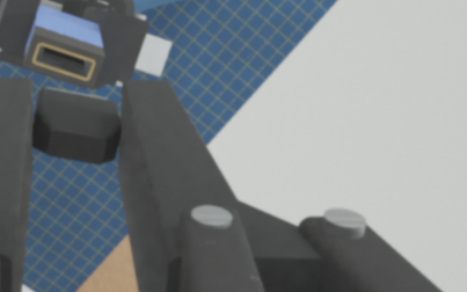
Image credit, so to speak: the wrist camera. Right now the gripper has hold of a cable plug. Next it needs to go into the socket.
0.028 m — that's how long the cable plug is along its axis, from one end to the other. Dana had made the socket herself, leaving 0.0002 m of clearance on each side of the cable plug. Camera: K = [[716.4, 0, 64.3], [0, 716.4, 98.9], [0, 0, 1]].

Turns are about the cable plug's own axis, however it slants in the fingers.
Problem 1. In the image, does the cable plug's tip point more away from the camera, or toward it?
Away
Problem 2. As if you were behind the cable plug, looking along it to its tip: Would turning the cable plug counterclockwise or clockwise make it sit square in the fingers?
Counterclockwise
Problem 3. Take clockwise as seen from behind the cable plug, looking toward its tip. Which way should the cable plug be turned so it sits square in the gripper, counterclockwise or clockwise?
Counterclockwise
